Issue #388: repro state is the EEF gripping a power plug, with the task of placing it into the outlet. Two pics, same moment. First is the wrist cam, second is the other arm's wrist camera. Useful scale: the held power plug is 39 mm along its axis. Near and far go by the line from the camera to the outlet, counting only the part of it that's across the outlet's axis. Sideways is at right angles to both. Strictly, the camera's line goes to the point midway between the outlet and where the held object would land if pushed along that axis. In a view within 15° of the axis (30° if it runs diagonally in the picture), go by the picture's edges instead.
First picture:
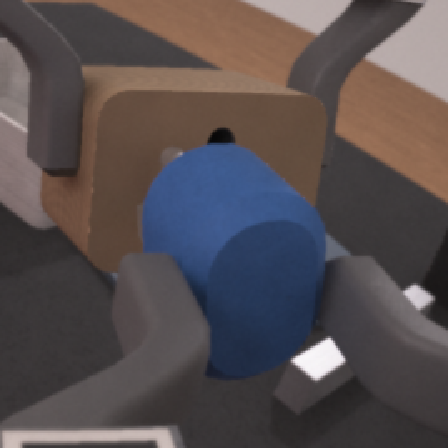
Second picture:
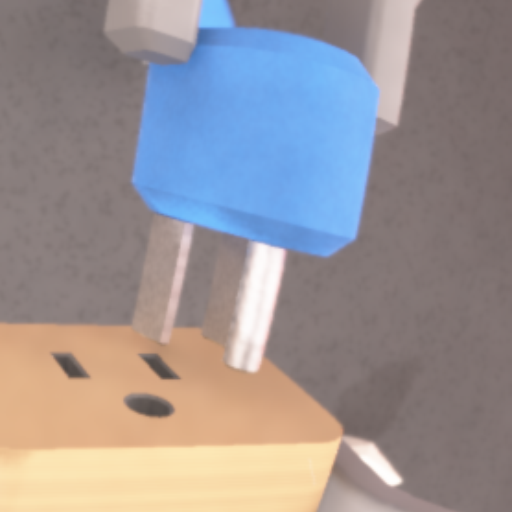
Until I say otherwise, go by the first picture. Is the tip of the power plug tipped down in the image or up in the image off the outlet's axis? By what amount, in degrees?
8.9° up

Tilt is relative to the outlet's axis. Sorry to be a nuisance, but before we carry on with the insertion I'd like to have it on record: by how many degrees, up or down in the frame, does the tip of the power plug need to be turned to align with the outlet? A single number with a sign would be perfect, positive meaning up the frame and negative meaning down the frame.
-8.9°

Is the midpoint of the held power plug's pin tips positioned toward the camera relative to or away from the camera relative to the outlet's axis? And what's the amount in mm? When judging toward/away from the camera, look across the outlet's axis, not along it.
9.4 mm toward

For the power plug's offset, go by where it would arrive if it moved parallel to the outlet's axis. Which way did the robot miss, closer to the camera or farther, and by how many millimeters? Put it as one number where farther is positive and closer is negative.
-9.4 mm

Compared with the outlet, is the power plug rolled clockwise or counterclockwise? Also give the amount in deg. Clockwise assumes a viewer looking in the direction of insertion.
11.7° counterclockwise

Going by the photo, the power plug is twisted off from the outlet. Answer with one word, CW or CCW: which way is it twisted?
CCW

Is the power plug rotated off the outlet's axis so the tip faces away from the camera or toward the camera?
Away

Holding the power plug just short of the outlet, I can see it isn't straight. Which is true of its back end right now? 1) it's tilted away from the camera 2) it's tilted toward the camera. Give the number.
2

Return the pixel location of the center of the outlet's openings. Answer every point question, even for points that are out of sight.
[217, 173]

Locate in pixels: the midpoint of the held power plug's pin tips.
[172, 187]

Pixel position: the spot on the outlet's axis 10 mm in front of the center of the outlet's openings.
[244, 189]

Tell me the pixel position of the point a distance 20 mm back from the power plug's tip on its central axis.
[213, 238]

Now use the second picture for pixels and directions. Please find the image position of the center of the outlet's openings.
[130, 383]

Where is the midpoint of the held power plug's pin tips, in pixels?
[209, 353]

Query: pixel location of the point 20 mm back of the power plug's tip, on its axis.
[242, 197]

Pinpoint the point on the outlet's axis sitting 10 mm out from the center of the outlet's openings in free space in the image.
[144, 306]

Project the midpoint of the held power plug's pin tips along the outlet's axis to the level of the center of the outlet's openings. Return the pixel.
[203, 378]

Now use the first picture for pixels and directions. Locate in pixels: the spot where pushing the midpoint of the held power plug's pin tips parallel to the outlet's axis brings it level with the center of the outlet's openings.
[164, 182]

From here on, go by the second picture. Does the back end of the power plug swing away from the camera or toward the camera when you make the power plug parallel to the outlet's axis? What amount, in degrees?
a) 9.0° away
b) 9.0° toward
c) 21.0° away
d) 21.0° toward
b
